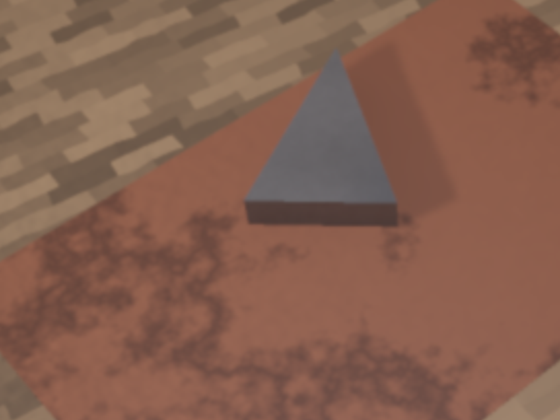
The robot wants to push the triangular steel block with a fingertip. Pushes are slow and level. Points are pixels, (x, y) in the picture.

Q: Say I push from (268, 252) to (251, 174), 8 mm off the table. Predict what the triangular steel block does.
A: It slides, and turns clockwise by about 30° (seen from above).
